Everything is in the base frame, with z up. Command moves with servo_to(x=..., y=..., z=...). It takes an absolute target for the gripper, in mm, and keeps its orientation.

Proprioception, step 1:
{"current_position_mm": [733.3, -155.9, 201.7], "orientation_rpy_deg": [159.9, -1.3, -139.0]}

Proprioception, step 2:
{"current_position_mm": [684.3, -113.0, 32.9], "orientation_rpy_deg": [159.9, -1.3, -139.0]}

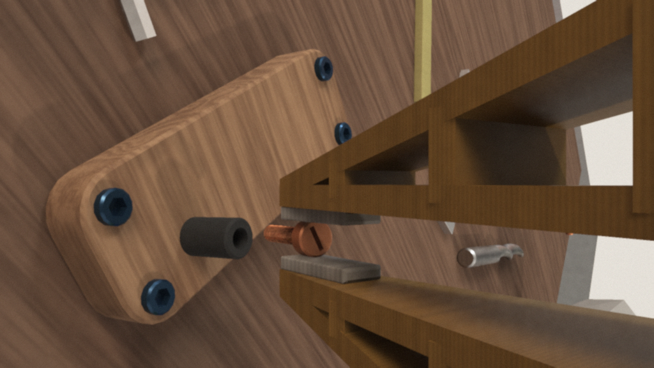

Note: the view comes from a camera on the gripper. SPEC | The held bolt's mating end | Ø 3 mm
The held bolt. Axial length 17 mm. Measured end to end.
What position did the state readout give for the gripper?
[684.3, -113.0, 32.9]

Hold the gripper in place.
servo_to(x=684.3, y=-113.0, z=32.9)

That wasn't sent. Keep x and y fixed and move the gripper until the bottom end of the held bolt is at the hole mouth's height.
servo_to(x=684.3, y=-113.0, z=32.1)

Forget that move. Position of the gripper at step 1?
[733.3, -155.9, 201.7]
